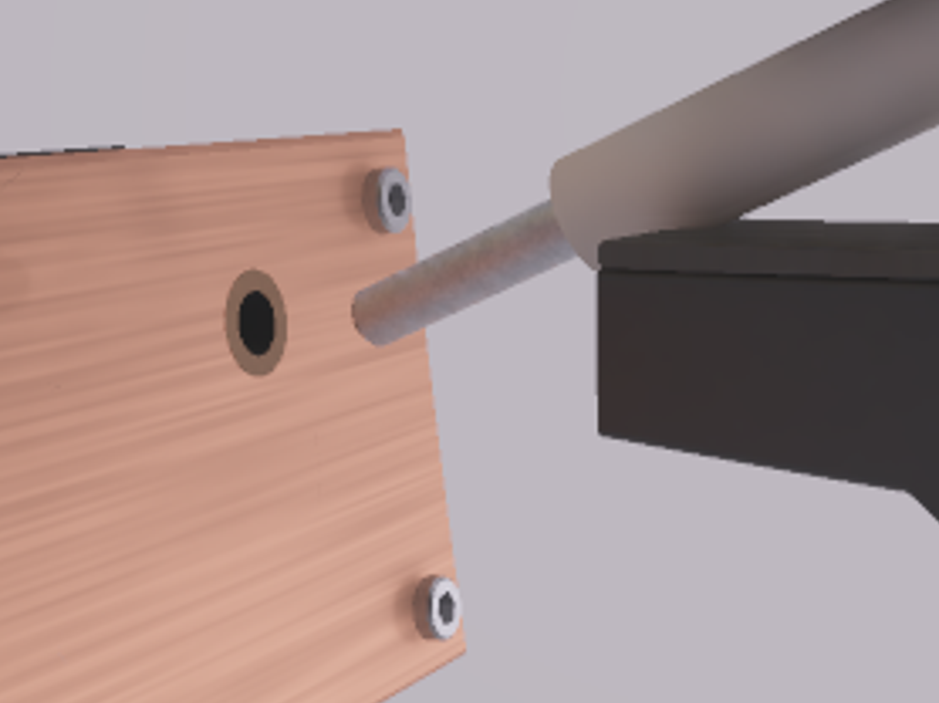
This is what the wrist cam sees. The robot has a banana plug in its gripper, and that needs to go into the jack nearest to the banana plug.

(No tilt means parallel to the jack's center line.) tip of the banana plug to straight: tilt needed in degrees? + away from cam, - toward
-2.7°
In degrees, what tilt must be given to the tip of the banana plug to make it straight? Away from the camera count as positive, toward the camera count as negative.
-2.7°
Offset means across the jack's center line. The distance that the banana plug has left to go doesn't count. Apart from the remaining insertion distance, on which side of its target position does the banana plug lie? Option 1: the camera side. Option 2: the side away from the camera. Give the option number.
1
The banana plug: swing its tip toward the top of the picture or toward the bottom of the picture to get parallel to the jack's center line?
up
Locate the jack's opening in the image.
(256, 323)
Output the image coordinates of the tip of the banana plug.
(365, 321)
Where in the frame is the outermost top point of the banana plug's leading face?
(358, 301)
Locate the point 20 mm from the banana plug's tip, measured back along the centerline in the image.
(613, 204)
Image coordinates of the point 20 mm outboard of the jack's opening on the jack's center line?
(508, 309)
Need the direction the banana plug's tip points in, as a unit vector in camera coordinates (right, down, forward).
[-0.86, 0.41, 0.30]
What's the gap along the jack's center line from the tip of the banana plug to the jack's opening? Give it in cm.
1.04 cm
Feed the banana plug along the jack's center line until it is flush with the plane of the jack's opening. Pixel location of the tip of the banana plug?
(238, 328)
